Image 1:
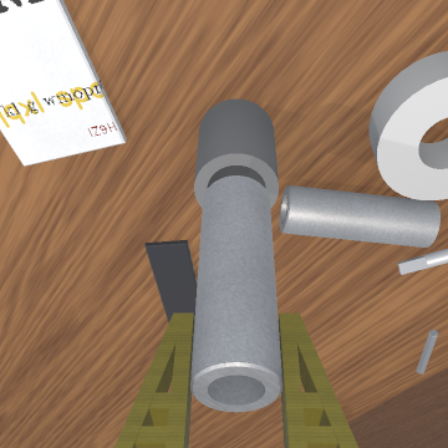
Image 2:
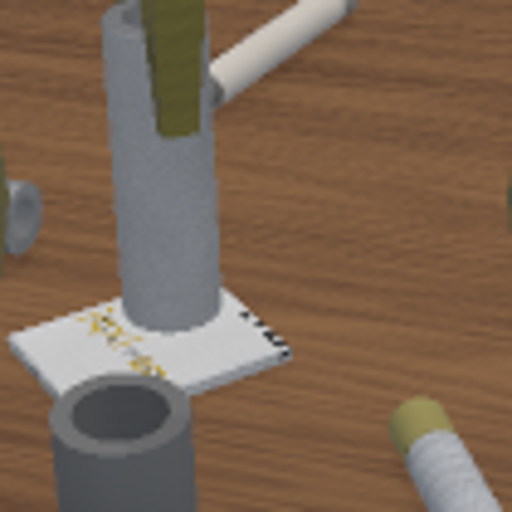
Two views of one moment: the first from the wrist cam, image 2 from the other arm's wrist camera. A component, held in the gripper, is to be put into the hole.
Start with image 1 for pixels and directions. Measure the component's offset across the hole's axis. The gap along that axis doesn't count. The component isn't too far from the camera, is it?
No, it isn't.
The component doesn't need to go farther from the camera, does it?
Yes, it does.
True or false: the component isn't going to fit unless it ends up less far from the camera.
False
